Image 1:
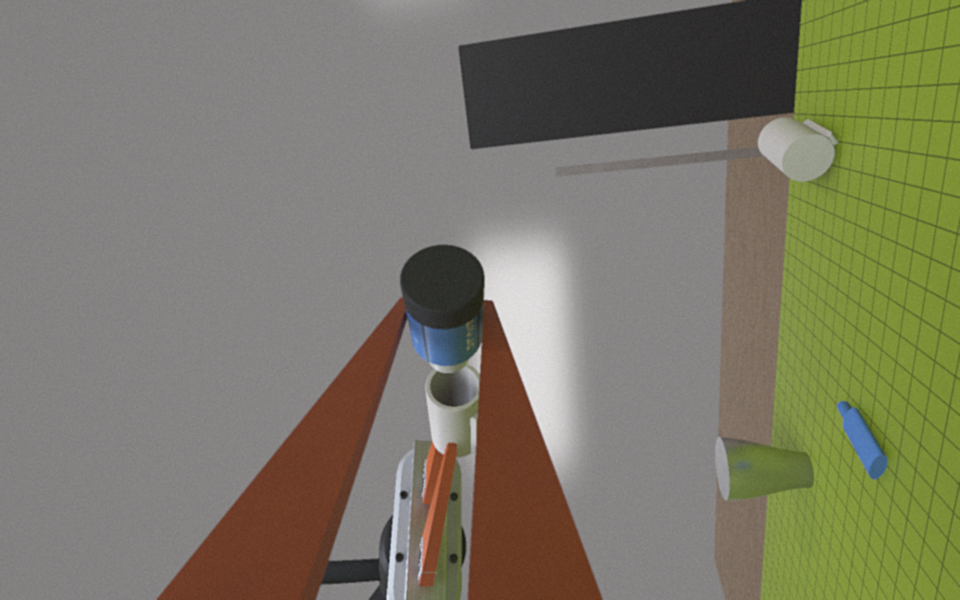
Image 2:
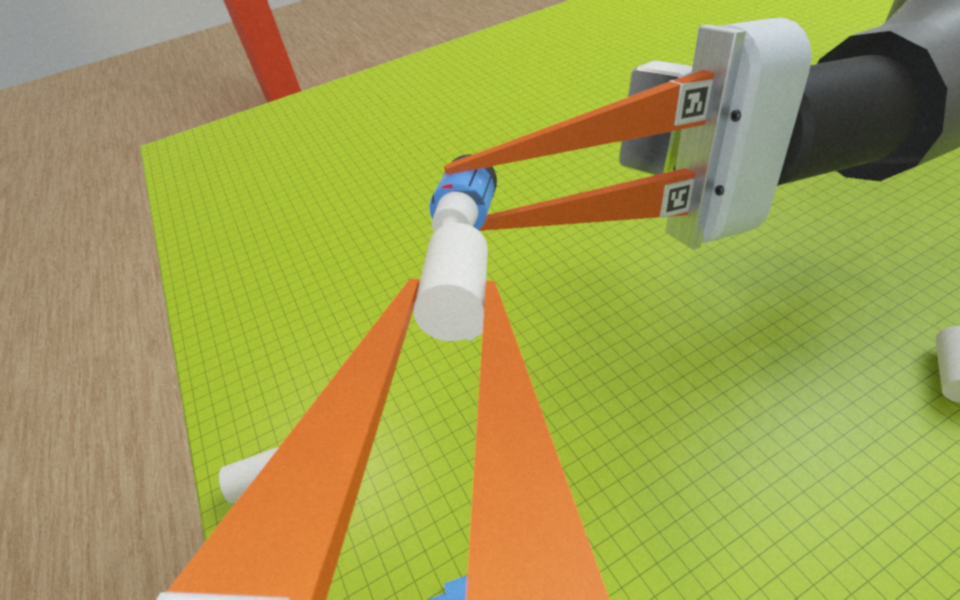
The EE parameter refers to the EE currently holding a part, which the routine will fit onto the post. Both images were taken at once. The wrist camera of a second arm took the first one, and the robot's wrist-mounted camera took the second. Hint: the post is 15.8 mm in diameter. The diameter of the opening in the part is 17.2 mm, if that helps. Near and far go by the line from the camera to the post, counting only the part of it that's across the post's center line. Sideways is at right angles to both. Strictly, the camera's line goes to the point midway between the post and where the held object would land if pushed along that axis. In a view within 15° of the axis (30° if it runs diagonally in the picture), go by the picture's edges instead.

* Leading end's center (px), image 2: (458, 249)
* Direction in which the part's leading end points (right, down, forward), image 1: [0.00, -0.64, -0.76]
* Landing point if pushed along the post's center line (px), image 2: (460, 241)
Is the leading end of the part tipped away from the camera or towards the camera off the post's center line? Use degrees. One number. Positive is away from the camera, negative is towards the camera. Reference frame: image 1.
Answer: 7
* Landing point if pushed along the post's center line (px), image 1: (453, 378)
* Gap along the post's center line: 5.2 mm
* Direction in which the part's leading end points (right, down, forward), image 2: [0.04, -0.58, 0.81]
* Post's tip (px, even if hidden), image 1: (449, 365)
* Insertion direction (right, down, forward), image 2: [0.16, -0.57, 0.80]
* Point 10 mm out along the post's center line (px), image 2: (440, 251)
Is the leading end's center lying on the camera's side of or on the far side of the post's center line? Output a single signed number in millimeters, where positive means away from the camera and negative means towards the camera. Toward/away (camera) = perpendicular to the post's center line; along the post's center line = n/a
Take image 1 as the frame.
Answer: -5.3
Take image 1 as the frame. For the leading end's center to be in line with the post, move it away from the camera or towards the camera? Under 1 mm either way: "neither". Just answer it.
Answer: Away
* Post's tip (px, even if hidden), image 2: (446, 237)
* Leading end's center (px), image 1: (454, 385)
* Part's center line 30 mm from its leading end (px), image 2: (451, 298)
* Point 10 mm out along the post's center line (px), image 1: (450, 377)
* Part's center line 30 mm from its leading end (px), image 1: (456, 425)
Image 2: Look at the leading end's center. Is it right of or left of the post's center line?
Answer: Right
